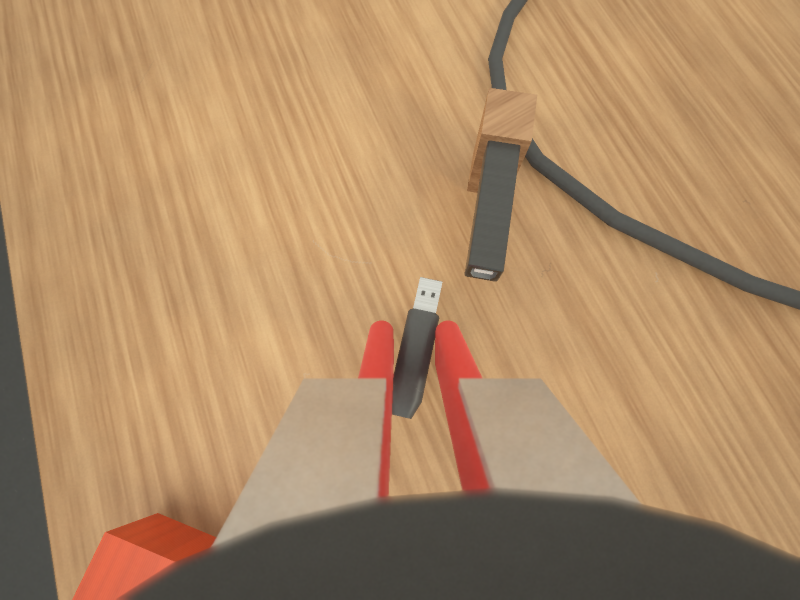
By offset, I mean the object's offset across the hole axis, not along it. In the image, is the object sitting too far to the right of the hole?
No
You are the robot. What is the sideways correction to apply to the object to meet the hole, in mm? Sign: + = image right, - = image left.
+17.5 mm
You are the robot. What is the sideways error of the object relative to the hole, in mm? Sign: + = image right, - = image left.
-17.5 mm
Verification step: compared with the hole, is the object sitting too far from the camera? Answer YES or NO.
YES
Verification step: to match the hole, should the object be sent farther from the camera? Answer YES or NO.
NO
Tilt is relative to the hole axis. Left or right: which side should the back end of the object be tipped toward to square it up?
Right
